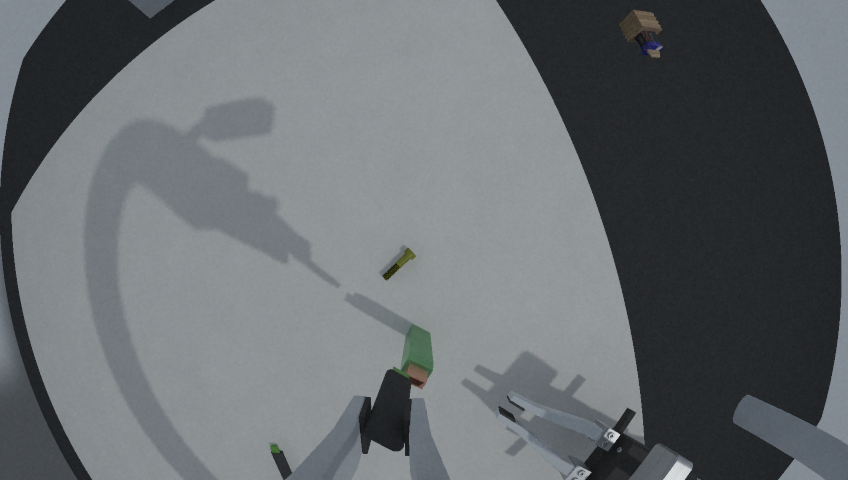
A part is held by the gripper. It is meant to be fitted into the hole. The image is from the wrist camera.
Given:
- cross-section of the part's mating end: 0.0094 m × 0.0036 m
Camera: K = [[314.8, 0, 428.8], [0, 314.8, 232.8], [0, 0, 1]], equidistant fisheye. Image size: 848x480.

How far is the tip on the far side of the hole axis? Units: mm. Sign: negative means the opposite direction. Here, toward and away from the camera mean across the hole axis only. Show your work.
Tip at (399, 373), hole at (414, 381)
Gap along the axis ≈ 7.6 mm
Pushed straight in, it lands at (401, 365)
Its miss has a component of 12.9 px towards the camera
Scale that way ≈ 1.5 px/mm
Offset = 12.9 / 1.5 = 8.6 mm
Answer: -8.6

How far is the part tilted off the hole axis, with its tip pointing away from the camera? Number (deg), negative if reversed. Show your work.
If it were straight, the part would be seen about 33° from end-on
It's seen about 20° from end-on
Its rear end leans 33 - 20 = 13° towards the camera, so its tip points away from the camera
Answer: 13

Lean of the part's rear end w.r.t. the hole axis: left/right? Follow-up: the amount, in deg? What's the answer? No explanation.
Right, 1°

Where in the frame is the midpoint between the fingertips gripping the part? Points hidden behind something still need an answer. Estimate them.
(389, 415)

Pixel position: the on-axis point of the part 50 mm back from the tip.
(389, 415)

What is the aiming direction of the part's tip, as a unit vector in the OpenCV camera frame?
[-0.01, 0.11, 0.99]

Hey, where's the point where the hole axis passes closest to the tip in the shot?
(413, 389)
